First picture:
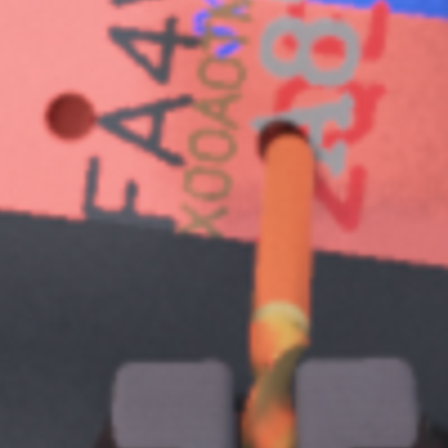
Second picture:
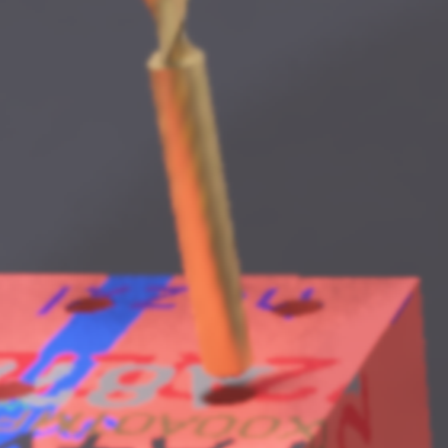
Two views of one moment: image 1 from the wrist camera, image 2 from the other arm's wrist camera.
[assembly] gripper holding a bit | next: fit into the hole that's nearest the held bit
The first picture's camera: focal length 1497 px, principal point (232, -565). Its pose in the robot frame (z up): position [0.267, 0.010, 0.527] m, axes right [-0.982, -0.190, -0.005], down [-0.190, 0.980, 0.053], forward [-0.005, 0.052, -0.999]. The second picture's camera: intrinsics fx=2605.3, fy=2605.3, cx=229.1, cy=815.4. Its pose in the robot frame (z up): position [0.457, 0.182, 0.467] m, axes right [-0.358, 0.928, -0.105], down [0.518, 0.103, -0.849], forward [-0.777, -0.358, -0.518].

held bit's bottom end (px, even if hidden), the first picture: (289, 157)
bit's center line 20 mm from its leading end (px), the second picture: (194, 164)

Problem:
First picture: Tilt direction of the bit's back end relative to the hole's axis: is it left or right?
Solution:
left
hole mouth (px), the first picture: (281, 145)
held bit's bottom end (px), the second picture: (229, 369)
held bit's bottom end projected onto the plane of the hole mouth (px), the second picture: (231, 391)
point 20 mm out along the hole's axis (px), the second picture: (206, 185)
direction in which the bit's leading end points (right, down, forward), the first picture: [0.07, -0.01, 1.00]
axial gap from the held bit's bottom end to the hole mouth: 0.22 cm
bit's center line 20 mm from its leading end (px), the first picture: (283, 266)
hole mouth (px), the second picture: (229, 394)
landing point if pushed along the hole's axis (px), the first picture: (289, 146)

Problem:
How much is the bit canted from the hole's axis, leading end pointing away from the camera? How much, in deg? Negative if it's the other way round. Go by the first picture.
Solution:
3
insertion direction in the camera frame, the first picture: [0.00, -0.05, 1.00]

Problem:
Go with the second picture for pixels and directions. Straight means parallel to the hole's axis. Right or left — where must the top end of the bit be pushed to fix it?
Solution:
It must be pushed to the right.

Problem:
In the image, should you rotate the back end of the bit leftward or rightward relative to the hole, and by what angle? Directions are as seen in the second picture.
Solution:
Rightward, 3°

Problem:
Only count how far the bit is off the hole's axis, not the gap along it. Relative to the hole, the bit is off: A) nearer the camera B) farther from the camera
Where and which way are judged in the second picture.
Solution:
B
